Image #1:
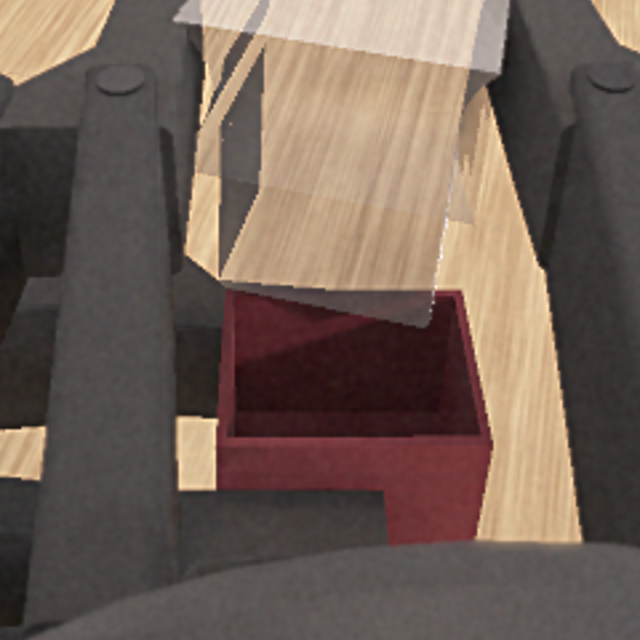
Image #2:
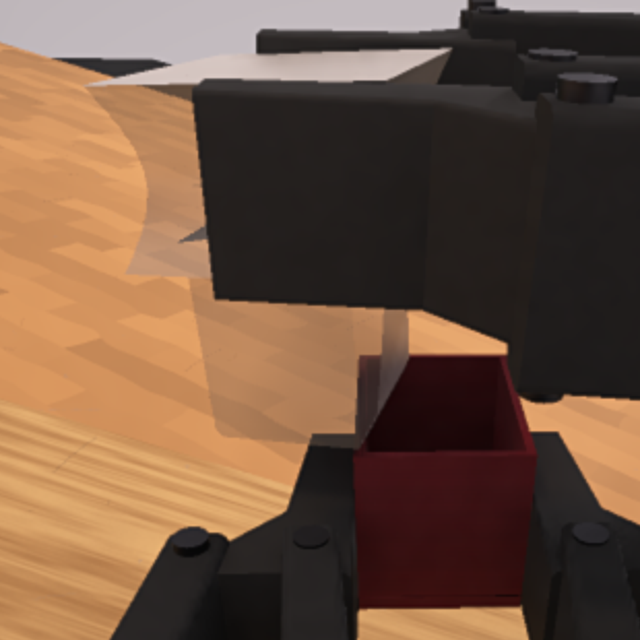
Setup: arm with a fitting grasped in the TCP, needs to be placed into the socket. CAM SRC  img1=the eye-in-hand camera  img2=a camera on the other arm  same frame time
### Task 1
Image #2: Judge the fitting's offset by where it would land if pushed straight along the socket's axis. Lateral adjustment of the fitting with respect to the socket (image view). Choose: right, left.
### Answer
Right

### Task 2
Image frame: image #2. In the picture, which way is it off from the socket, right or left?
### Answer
left
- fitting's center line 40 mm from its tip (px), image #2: [292, 104]

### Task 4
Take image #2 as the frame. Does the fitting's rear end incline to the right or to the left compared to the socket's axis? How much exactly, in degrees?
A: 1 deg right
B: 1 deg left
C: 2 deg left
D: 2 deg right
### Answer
C

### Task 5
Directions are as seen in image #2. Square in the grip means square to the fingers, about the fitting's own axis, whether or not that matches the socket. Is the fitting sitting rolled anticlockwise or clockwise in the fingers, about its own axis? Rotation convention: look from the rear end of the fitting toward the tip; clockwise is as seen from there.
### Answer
clockwise
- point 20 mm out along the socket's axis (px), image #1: [357, 245]
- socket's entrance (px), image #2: [438, 399]

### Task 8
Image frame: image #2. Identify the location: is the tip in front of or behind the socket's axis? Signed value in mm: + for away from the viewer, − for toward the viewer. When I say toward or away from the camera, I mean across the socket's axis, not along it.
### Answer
-1
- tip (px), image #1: [337, 258]

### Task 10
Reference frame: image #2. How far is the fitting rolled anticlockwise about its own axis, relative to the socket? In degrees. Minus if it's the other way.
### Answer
-15

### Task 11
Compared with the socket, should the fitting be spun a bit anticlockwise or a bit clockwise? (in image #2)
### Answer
anticlockwise
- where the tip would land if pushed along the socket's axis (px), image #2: [321, 403]
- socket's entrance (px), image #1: [349, 361]
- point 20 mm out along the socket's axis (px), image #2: [442, 269]
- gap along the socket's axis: 1 mm
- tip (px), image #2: [321, 398]
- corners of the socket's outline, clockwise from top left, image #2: [366, 358], [499, 356], [526, 450], [362, 452]

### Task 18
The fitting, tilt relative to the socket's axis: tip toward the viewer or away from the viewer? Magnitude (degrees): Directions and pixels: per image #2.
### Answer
toward, 1 deg
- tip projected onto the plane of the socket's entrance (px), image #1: [337, 262]
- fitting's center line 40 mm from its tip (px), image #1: [358, 10]
